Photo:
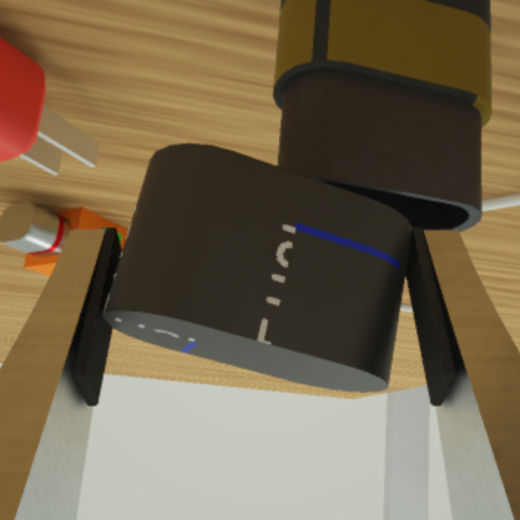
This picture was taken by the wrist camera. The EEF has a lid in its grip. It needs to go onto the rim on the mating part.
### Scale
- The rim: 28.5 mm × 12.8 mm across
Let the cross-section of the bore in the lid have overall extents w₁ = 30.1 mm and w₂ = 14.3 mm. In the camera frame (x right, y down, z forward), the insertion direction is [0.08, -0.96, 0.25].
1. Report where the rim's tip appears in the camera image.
(378, 209)
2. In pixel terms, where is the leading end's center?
(281, 204)
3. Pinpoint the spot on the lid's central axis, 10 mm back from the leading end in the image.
(265, 278)
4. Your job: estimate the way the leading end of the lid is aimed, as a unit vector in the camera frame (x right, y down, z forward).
[0.21, -0.93, 0.29]
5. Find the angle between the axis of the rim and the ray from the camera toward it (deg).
67
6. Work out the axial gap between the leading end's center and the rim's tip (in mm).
2.8
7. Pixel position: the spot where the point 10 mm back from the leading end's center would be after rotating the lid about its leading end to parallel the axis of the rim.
(275, 281)
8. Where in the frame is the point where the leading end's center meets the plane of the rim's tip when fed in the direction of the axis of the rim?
(283, 183)
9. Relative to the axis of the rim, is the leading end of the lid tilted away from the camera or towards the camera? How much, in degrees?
3 degrees away
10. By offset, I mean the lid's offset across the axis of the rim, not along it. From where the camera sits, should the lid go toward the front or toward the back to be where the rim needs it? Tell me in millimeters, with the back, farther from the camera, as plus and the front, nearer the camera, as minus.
+7.0 mm
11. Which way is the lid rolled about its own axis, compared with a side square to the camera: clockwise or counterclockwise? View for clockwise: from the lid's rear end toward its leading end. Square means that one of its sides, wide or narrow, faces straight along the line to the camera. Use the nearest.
clockwise
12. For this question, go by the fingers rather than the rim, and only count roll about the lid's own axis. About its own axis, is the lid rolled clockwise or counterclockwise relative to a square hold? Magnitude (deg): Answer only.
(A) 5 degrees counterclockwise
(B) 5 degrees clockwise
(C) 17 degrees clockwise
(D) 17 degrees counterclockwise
C
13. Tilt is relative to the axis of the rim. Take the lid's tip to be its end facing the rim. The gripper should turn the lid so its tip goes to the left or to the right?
So the tip goes to the left.
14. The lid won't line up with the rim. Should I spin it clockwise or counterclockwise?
Spin it 2° counterclockwise.
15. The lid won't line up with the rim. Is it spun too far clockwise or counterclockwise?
It's spun 2° too far clockwise.
